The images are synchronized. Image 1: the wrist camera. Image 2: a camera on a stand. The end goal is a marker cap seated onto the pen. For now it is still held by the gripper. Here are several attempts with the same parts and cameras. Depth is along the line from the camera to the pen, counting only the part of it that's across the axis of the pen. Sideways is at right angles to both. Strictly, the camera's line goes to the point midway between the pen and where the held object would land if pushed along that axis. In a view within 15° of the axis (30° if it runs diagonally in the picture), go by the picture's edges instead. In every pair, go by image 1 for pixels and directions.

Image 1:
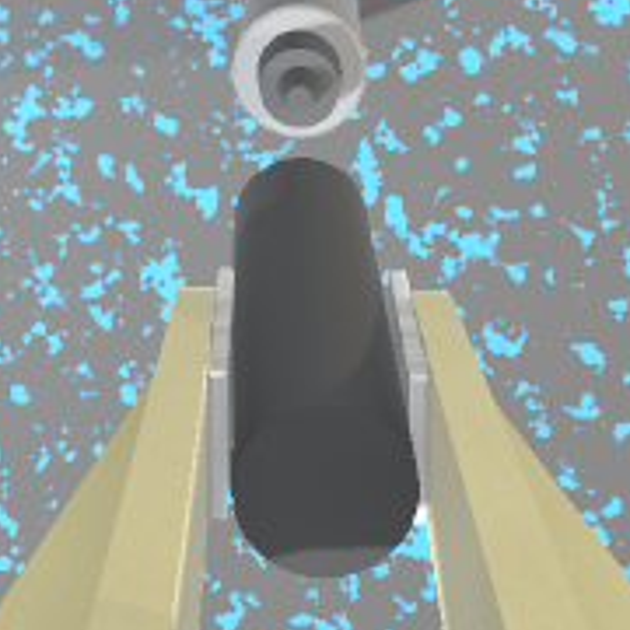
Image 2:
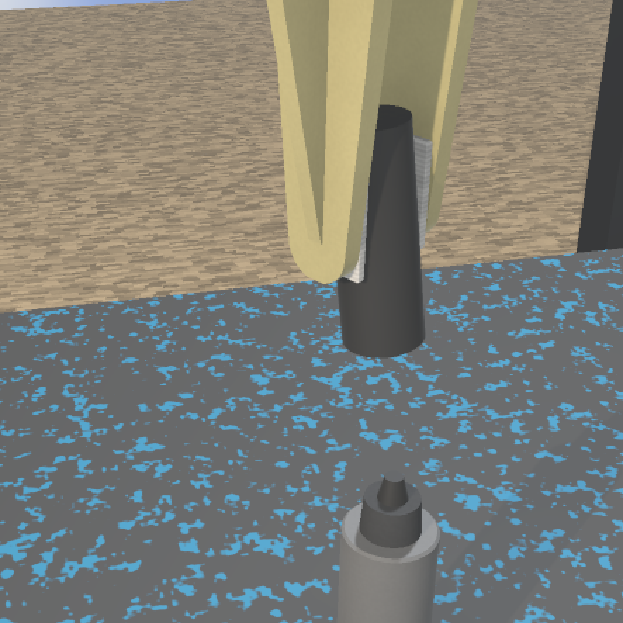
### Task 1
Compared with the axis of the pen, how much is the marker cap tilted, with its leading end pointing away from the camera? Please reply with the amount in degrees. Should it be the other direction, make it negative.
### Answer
-6
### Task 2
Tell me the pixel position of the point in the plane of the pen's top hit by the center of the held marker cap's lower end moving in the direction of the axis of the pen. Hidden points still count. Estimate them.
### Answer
(300, 131)

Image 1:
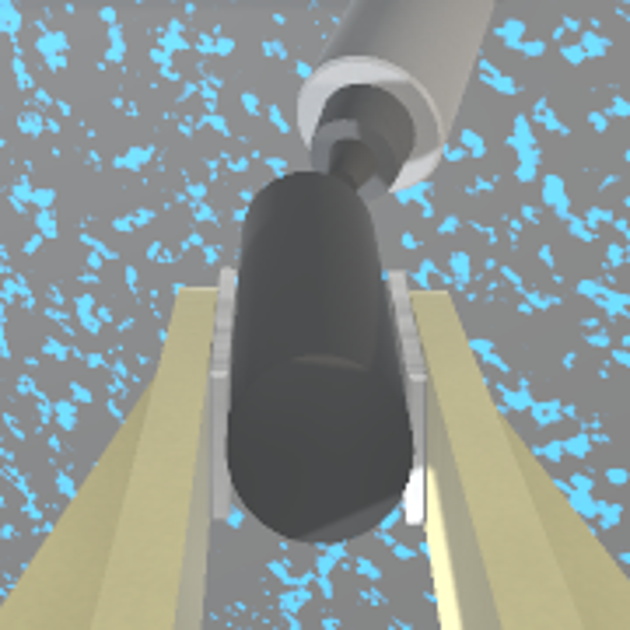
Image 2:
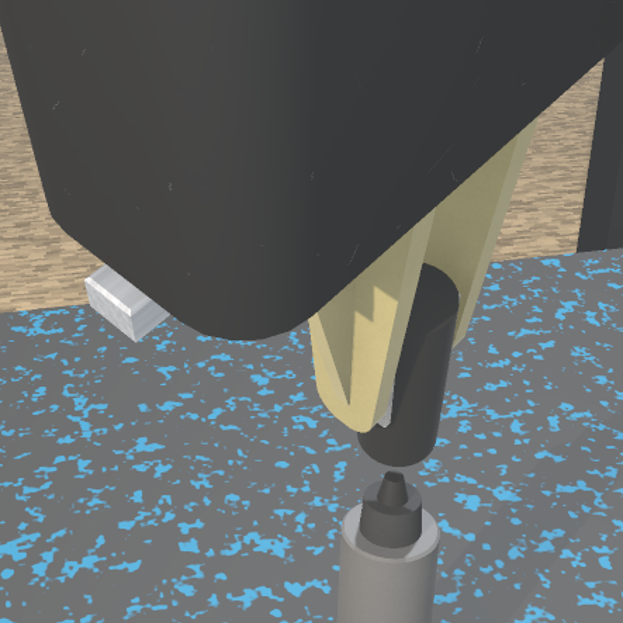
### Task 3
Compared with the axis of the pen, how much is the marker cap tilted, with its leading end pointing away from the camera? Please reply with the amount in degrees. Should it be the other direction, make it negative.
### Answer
21
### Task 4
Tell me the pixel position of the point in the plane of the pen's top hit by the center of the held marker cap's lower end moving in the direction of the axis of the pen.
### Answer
(329, 191)

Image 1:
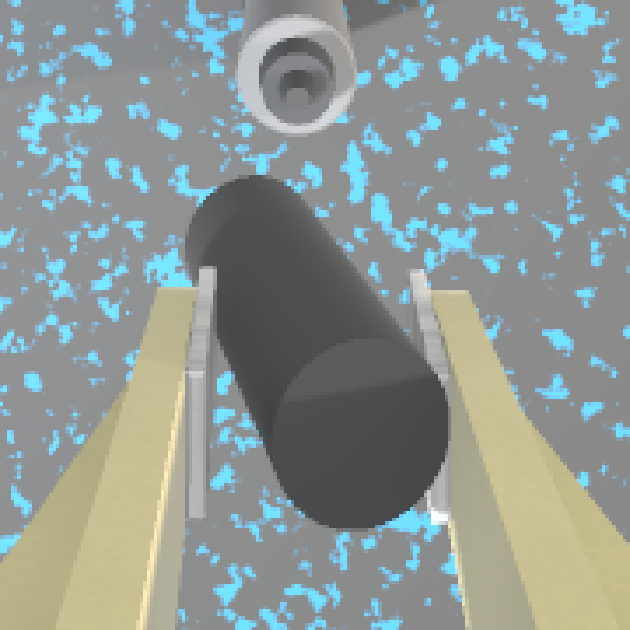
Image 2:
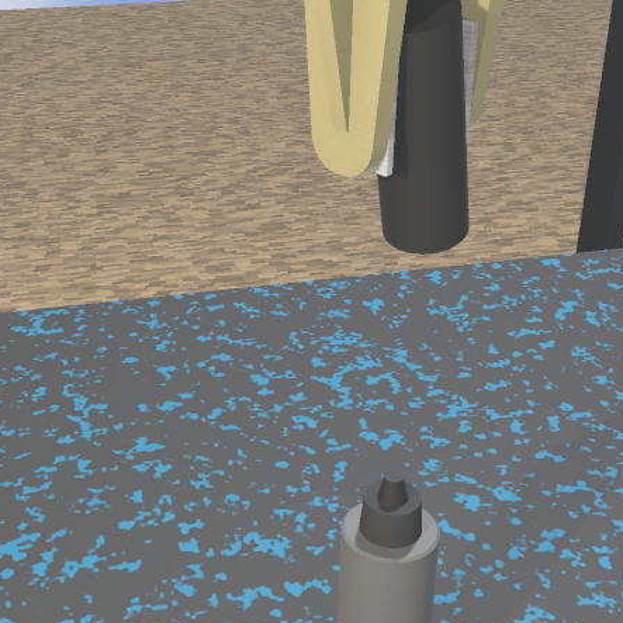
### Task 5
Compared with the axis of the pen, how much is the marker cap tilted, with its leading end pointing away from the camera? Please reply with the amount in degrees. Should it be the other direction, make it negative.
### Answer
2
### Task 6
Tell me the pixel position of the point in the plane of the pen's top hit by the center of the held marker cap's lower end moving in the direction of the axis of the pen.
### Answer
(258, 107)
